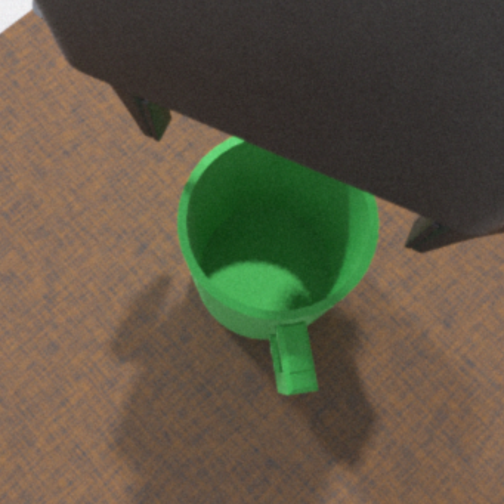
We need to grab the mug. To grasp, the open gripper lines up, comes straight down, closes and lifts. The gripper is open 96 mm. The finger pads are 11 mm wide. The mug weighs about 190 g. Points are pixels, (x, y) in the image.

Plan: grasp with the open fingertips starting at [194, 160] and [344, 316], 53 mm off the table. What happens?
It's held firmly, and lifts cleanly.
